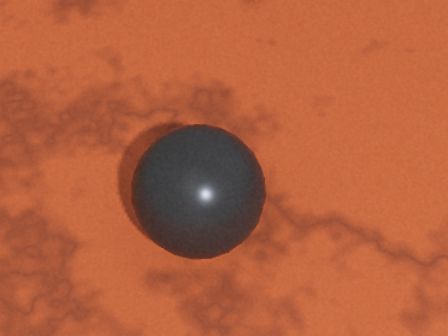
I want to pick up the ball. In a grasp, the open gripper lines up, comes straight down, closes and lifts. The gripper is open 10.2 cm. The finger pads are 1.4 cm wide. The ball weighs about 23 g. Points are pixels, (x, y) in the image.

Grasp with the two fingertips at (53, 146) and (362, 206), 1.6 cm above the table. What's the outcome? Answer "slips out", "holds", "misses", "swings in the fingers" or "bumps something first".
holds
